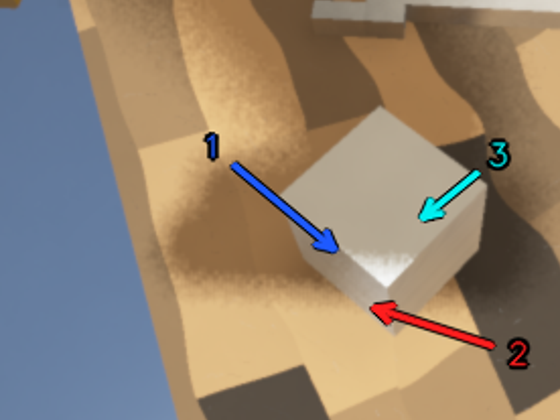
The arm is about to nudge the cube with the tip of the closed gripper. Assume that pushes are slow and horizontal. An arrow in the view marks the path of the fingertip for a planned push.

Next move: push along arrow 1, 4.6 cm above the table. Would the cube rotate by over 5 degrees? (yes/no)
yes
